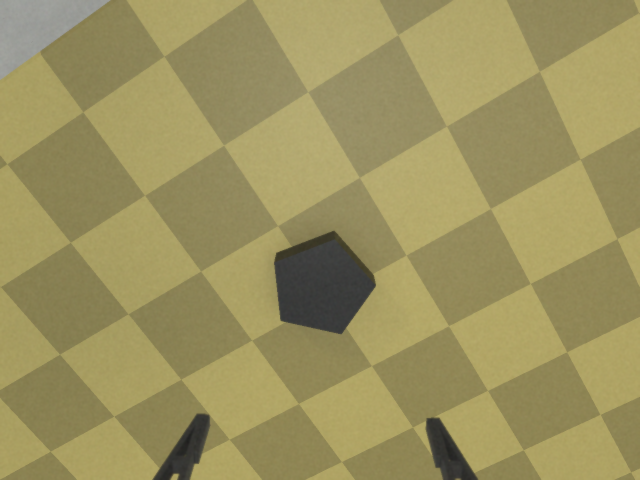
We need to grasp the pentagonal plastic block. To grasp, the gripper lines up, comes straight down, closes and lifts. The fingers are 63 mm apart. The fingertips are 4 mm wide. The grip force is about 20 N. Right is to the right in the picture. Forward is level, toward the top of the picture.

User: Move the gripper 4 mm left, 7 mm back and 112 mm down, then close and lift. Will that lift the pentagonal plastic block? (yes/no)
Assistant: yes
